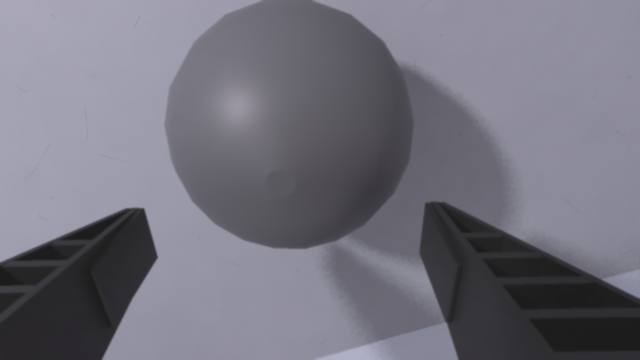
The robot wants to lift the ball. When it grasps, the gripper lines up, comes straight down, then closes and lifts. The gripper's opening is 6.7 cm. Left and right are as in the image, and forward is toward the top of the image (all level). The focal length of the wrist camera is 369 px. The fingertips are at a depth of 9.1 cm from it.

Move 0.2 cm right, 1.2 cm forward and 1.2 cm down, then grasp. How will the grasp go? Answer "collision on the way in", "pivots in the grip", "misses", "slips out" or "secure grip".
secure grip

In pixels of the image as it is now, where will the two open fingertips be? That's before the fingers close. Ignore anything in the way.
(170, 169) and (424, 164)
